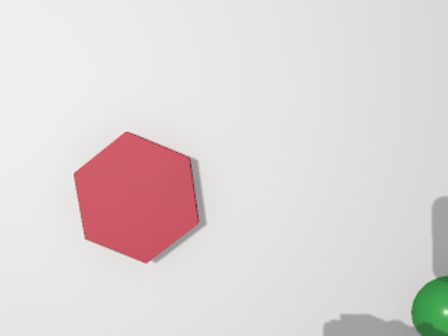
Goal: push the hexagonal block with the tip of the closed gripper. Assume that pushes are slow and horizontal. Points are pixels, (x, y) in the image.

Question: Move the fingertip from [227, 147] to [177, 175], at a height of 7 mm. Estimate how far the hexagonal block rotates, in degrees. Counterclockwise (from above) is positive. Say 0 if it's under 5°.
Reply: 0
